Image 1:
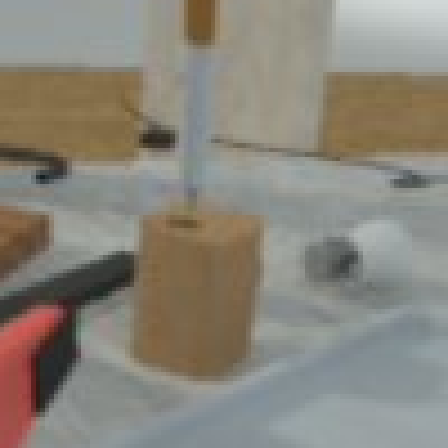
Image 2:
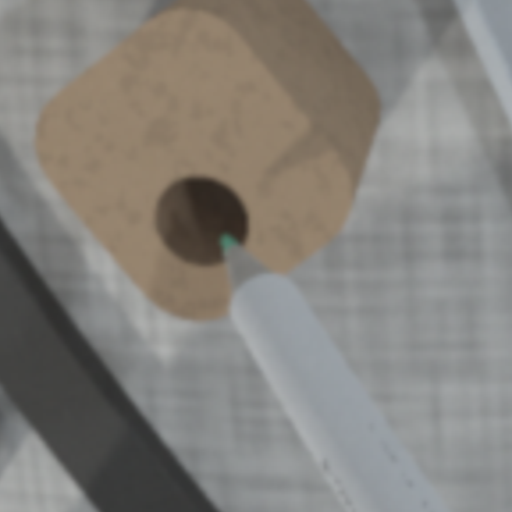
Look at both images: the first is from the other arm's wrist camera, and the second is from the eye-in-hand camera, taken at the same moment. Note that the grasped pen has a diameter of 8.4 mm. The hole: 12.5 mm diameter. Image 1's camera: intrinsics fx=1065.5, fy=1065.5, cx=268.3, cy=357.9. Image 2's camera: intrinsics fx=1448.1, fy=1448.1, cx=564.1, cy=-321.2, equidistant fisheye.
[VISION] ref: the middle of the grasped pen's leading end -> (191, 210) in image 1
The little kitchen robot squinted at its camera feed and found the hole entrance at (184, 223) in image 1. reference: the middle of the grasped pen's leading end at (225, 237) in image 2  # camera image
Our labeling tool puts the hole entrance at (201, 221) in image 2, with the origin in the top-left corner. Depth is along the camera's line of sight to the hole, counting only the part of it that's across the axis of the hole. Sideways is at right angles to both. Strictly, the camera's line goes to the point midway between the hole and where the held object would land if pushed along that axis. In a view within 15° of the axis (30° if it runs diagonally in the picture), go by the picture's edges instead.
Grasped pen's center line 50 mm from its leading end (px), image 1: (197, 87)
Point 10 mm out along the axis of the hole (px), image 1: (187, 192)
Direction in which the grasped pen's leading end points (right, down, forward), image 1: [-0.09, 0.55, 0.83]
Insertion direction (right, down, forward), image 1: [-0.12, 0.90, 0.41]
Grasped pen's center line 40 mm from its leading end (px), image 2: (349, 437)
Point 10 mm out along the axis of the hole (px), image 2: (185, 246)
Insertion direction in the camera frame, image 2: [-0.04, 0.06, 1.00]
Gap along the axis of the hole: 6 mm
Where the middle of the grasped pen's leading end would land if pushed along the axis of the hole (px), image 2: (233, 224)
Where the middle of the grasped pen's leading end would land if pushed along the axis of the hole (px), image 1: (189, 227)
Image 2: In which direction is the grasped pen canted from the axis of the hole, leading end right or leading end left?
Left
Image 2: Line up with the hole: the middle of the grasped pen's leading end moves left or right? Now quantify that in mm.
Left, 4 mm
